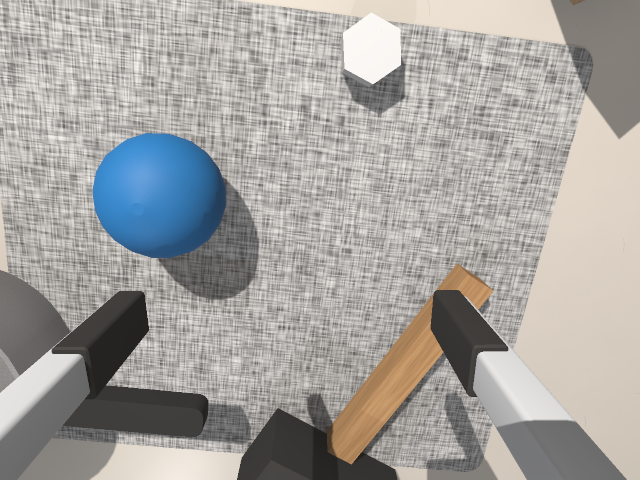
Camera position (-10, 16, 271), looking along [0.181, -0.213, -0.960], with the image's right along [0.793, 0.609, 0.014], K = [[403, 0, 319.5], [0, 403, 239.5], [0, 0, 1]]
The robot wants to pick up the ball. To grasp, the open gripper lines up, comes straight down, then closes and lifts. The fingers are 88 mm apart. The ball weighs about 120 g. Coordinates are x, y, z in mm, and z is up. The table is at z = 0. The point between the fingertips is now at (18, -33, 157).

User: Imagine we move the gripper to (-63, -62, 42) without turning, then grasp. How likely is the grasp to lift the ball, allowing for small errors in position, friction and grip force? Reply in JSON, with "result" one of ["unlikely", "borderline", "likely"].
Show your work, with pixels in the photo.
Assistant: Open fingertips: (76, 178) and (233, 178)
Their height above the table: 42 mm
Way in: clear.
The fingers overlap it by 29 mm from their tips.
Width at the pads: 69 mm
Once gripped, the pads press on it about 15° from head-on.
Weight: about 120 g
Center of mass: (163, 196), 12 mm horizontally from the middle of where it's gripped
The pads can hold that.
Answer: {"result": "likely"}
